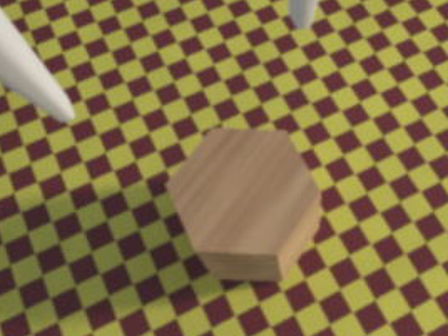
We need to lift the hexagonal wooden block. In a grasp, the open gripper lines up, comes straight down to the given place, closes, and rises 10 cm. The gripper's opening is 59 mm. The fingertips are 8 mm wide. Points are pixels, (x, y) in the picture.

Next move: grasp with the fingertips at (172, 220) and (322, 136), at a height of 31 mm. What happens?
It's held firmly, and lifts cleanly.
